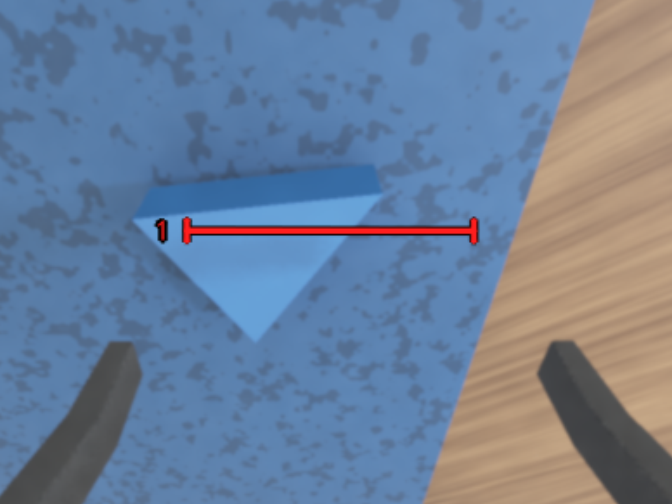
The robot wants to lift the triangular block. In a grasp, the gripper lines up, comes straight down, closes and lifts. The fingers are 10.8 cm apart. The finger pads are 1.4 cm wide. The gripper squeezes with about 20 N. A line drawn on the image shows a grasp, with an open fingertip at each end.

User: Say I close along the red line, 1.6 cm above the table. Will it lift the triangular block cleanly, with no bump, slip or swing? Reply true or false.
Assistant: false
